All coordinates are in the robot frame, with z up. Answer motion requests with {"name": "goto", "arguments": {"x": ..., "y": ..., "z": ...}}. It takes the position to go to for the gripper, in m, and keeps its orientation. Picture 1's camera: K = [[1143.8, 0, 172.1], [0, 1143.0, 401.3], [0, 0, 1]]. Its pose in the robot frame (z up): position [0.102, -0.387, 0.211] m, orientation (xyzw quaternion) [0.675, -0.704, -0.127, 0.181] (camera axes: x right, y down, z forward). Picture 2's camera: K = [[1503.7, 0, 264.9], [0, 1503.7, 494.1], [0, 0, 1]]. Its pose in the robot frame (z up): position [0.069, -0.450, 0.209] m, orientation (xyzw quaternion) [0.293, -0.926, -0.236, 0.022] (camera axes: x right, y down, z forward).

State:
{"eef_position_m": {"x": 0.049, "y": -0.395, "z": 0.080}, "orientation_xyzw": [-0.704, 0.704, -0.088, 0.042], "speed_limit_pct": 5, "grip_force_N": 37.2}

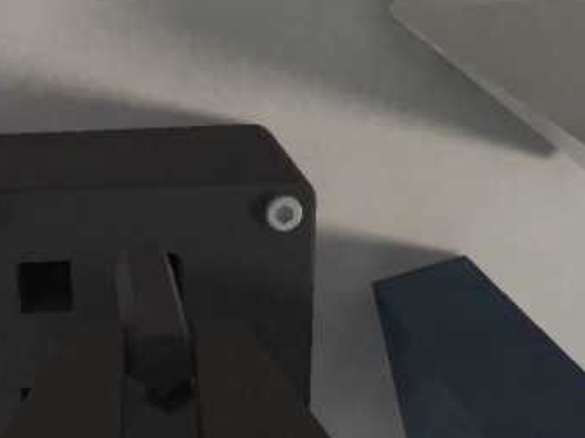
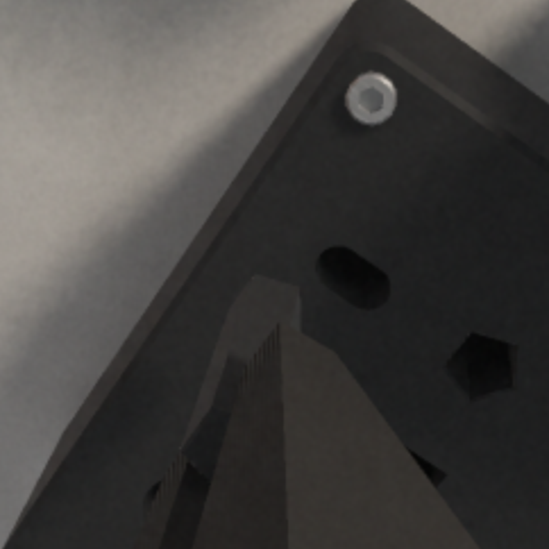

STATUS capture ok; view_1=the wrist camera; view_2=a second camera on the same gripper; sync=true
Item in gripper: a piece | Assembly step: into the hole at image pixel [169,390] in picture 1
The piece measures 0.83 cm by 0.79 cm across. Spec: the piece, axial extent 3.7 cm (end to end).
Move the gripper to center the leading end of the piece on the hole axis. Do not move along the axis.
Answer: {"name": "goto", "arguments": {"x": 0.022, "y": -0.399, "z": 0.080}}

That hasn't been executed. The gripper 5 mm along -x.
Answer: {"name": "goto", "arguments": {"x": 0.044, "y": -0.395, "z": 0.080}}
